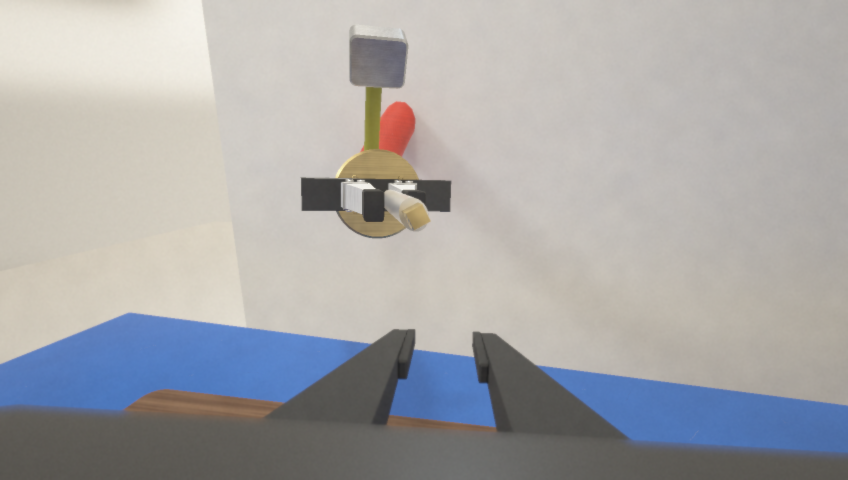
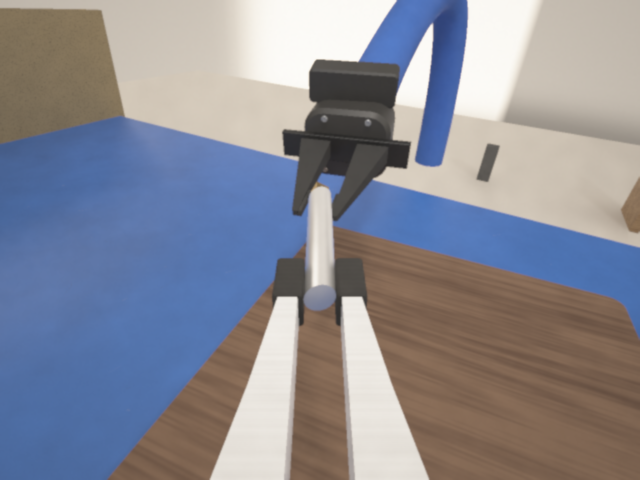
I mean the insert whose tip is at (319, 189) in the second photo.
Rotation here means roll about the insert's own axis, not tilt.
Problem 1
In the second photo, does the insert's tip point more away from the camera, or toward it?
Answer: away

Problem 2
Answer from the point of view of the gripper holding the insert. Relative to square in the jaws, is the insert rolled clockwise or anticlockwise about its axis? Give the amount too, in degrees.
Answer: 28 deg clockwise

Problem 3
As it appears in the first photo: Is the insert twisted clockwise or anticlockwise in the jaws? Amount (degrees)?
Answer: 28 deg anticlockwise

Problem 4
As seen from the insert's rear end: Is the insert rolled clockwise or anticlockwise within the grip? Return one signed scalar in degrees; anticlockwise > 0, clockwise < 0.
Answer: -28
